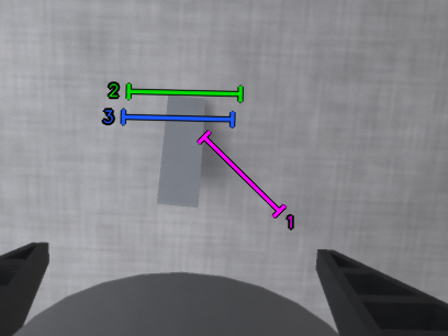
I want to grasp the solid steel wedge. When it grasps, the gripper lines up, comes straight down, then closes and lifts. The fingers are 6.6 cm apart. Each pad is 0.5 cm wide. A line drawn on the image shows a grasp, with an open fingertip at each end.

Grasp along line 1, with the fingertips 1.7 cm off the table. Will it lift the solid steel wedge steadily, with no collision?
No
